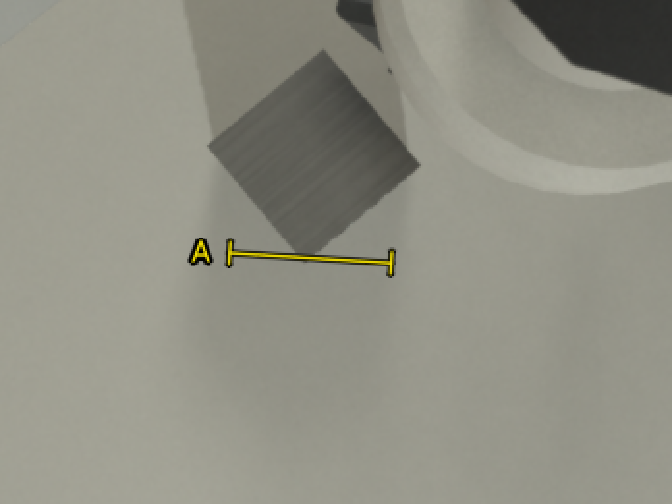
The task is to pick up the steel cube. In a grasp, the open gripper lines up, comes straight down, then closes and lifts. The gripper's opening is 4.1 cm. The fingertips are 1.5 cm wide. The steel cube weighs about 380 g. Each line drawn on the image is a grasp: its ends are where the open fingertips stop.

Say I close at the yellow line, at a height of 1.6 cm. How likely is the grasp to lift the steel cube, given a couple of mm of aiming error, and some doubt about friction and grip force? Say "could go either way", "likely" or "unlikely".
unlikely
